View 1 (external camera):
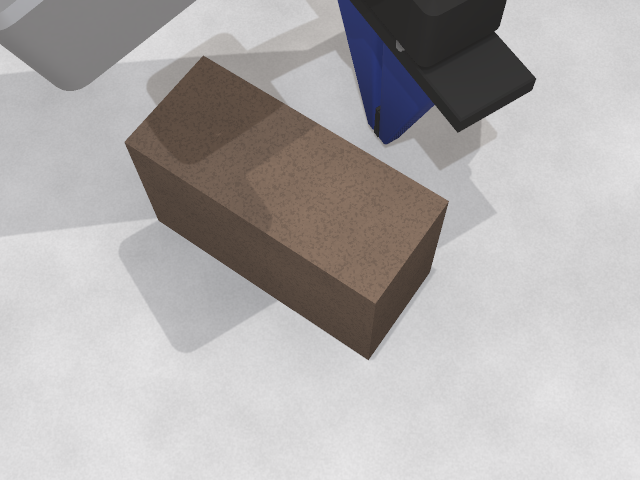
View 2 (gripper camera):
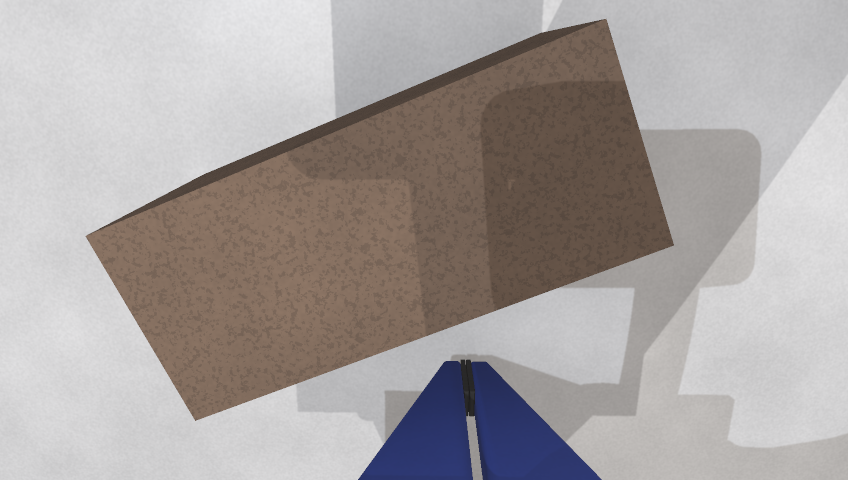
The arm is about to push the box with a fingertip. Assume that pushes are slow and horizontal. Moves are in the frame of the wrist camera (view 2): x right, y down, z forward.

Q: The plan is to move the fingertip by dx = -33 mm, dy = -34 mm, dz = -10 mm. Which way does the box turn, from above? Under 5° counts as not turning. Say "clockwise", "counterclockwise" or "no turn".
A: clockwise

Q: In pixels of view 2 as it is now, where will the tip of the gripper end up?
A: (323, 229)

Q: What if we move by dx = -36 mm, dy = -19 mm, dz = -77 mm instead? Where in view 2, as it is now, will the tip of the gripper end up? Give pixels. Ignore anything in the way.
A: (200, 355)

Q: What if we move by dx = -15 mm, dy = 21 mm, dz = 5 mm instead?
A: (404, 447)
